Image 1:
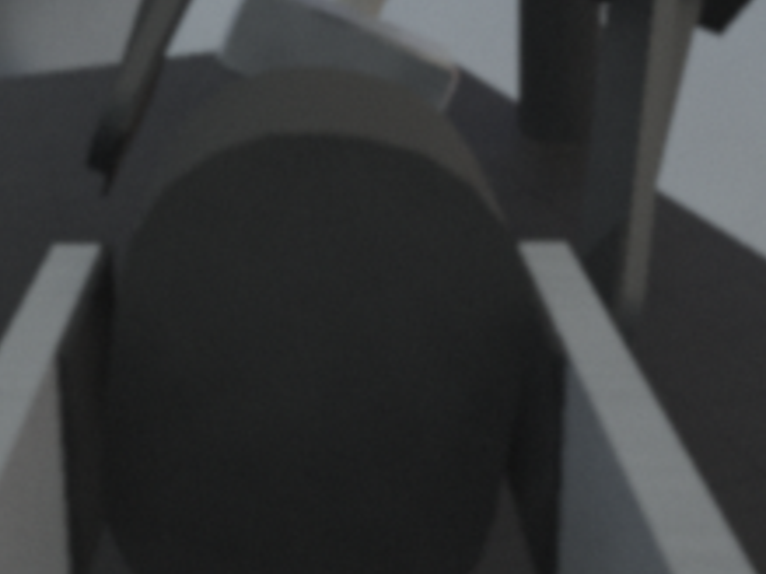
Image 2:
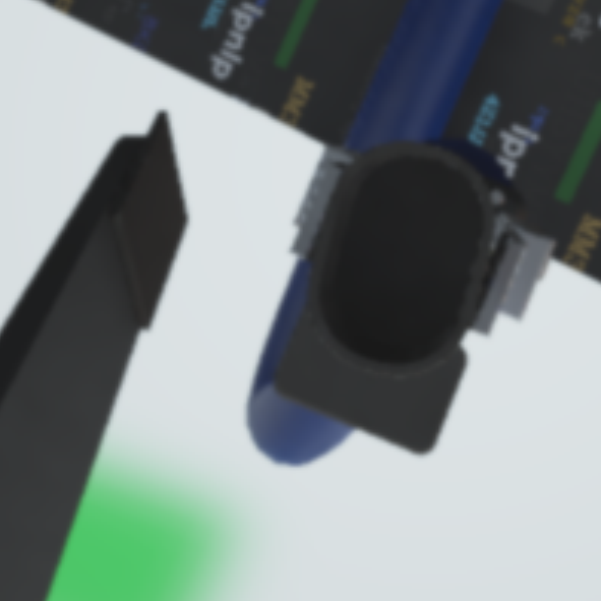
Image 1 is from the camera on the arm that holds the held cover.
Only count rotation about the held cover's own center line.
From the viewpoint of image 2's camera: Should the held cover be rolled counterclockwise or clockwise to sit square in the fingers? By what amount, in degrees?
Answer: 8° clockwise
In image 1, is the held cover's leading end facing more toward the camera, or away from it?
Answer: Away
